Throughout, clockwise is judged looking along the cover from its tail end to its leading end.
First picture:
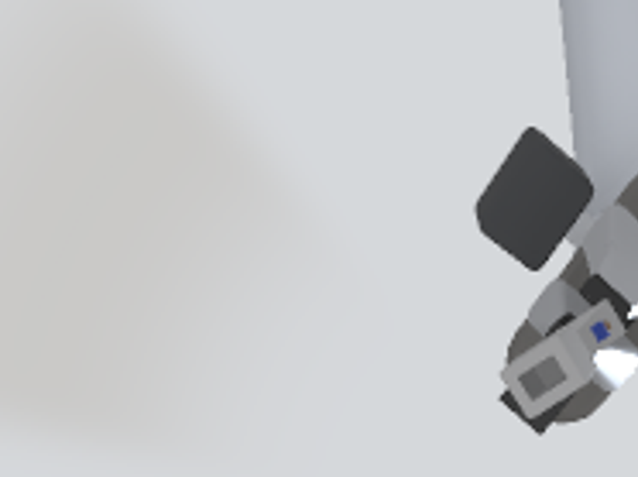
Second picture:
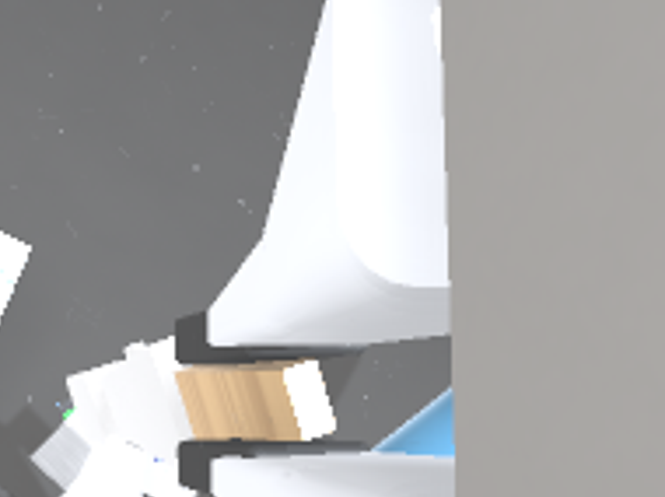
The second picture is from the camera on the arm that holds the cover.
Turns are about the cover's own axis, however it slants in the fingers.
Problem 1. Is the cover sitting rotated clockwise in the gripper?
no
